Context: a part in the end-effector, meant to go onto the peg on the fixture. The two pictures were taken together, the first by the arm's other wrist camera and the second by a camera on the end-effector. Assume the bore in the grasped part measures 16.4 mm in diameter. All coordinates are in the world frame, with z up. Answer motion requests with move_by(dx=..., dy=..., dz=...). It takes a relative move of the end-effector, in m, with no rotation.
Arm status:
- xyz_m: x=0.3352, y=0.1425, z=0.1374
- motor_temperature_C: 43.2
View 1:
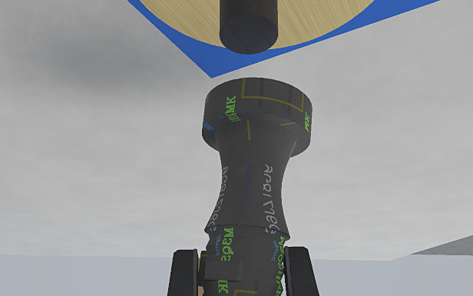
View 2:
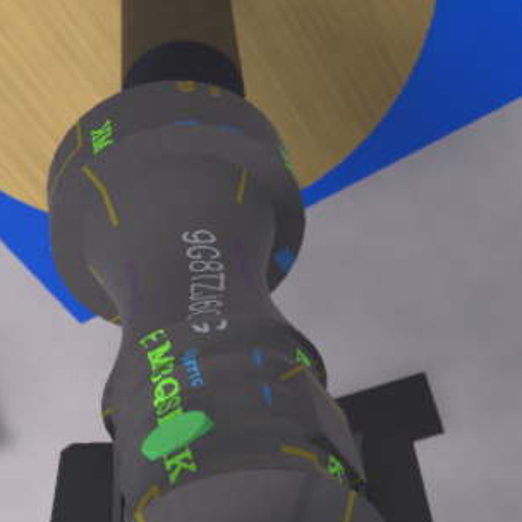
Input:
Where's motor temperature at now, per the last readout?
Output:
43.2 C

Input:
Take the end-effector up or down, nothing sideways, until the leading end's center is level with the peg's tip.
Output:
move_by(dx=0.0000, dy=0.0000, dz=-0.0200)
